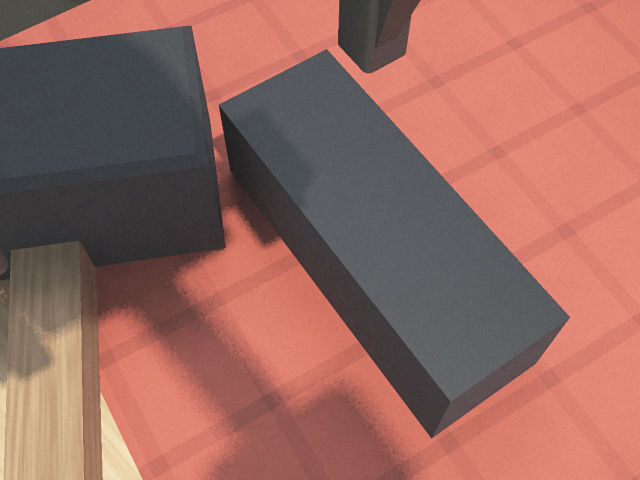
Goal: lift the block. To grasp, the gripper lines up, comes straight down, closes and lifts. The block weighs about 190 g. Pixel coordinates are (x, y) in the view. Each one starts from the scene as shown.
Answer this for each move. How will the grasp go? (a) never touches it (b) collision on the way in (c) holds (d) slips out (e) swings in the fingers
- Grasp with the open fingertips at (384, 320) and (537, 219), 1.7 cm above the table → b
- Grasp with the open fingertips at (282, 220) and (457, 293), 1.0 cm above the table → b
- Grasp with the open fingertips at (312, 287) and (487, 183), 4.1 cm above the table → a
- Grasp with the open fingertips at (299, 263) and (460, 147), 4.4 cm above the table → a
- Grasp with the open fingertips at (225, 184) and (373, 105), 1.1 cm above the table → b
